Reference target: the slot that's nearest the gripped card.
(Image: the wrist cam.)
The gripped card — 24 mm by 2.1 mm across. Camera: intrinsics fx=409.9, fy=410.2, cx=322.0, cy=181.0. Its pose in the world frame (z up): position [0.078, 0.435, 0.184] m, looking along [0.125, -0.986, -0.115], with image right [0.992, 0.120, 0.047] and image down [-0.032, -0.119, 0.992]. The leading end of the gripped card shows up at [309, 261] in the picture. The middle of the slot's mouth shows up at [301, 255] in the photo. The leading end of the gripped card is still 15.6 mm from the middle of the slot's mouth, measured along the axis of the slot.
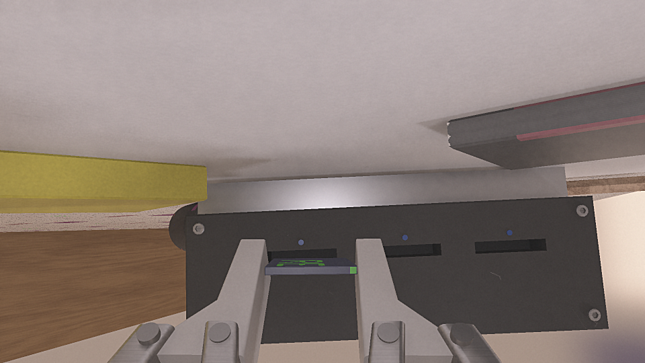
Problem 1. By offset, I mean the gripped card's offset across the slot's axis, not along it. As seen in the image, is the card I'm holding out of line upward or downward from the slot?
downward

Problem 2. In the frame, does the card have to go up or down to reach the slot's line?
It has to go up in the frame.

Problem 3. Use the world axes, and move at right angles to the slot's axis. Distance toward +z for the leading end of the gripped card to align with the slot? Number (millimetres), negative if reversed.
-0.9

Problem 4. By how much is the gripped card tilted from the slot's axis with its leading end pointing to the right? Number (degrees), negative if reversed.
-3

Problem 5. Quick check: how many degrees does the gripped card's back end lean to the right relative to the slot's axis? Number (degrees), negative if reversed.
+3

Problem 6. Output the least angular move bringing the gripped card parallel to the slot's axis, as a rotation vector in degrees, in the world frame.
[0, 0, 3]

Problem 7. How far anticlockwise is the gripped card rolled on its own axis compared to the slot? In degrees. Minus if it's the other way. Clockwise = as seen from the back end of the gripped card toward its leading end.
-2

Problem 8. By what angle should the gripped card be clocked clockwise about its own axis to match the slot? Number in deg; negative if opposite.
-2

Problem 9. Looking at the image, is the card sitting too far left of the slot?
No

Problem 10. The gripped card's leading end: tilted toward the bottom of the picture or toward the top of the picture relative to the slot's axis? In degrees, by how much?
0 deg

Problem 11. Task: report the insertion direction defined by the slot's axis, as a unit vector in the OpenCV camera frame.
[0.02, 0.11, 0.99]

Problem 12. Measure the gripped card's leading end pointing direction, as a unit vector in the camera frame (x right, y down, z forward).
[-0.04, 0.12, 0.99]

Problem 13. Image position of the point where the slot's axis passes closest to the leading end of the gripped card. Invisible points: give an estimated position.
[298, 258]

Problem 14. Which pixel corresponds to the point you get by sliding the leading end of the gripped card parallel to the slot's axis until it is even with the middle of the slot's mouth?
[311, 257]
